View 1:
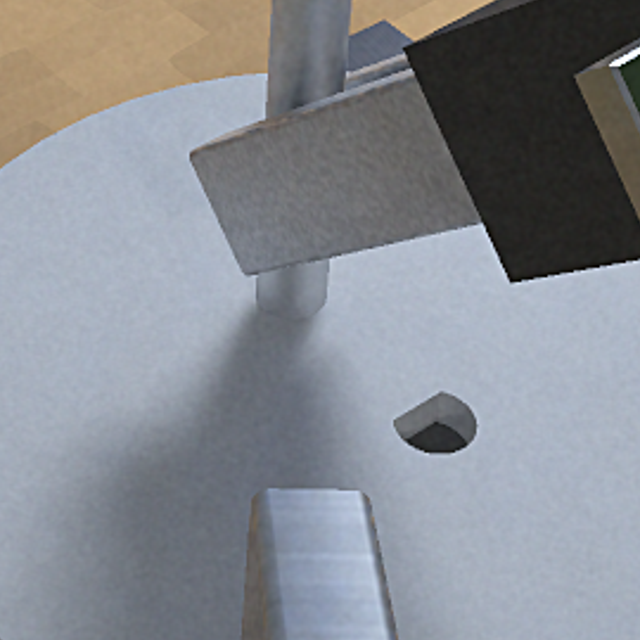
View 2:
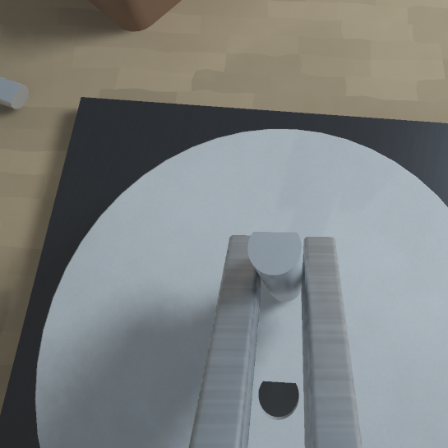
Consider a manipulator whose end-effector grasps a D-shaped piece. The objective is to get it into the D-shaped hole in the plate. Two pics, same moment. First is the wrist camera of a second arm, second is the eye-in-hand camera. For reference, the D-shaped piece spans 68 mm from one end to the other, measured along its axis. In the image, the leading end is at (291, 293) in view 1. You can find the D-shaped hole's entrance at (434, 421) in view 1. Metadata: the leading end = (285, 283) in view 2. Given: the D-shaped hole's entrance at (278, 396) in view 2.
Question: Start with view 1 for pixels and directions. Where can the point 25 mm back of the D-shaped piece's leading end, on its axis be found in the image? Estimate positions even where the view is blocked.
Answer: (298, 183)

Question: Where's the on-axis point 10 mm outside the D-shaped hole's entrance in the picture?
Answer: (442, 378)

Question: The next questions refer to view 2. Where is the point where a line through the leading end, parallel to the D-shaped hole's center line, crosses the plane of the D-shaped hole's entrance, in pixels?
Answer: (285, 283)

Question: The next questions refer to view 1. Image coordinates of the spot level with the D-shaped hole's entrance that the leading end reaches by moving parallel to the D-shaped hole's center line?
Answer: (290, 295)

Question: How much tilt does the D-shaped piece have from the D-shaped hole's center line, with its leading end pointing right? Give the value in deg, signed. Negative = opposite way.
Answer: +2

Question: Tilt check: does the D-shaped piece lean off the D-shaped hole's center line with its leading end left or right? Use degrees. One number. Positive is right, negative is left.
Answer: +2

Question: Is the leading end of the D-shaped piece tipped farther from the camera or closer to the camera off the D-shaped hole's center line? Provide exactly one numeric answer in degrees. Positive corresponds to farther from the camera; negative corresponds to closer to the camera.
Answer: +1

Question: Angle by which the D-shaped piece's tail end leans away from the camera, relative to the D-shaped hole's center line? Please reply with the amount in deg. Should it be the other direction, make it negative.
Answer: -1

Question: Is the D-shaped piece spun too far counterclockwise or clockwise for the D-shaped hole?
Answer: Counterclockwise

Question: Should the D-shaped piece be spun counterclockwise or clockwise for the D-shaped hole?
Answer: Clockwise

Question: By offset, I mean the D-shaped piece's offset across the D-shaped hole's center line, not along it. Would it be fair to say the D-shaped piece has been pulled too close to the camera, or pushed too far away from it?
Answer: pushed

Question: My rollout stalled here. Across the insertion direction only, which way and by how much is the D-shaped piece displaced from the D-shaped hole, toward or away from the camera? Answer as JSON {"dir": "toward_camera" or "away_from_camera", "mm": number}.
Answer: {"dir": "away_from_camera", "mm": 23}
